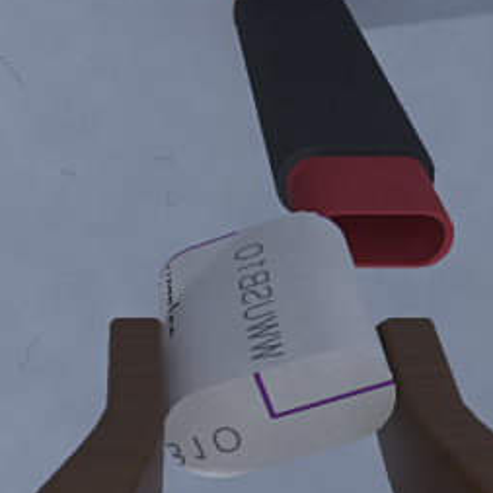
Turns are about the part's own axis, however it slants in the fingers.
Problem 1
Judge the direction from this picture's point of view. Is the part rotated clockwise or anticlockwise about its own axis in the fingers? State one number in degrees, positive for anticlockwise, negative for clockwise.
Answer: 22
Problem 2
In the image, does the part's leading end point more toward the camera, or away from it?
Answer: Away
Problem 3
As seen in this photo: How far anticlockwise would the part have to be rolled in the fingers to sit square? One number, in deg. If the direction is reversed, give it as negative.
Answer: -22
